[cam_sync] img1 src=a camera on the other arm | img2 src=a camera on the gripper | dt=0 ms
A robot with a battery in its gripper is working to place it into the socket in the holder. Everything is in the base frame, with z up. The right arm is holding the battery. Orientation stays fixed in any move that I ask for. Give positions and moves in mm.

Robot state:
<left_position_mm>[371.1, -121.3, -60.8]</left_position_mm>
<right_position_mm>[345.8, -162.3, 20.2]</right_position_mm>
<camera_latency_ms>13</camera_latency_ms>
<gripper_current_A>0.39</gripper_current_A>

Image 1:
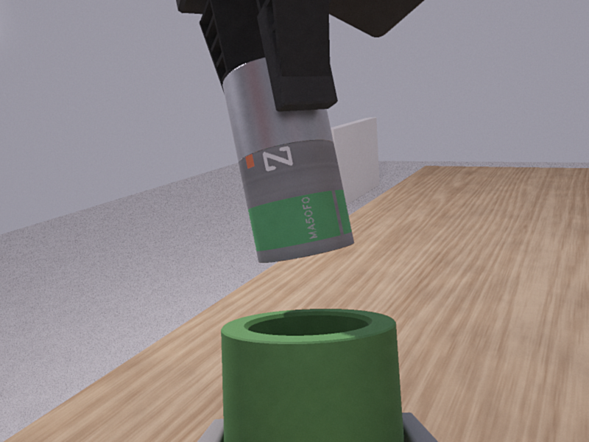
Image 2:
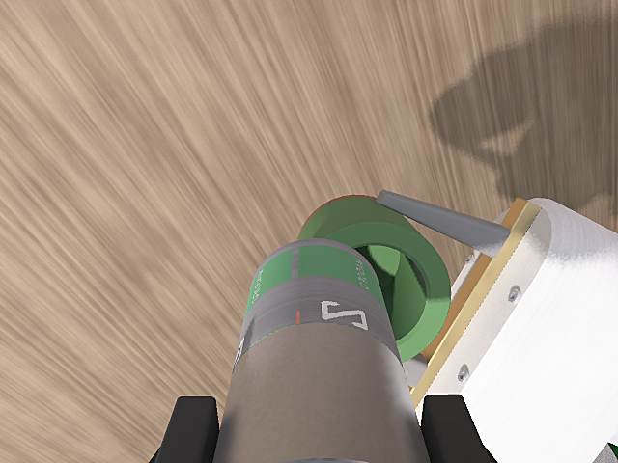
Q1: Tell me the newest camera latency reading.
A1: 13 ms
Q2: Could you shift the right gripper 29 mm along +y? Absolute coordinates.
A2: [345.8, -133.3, 20.2]
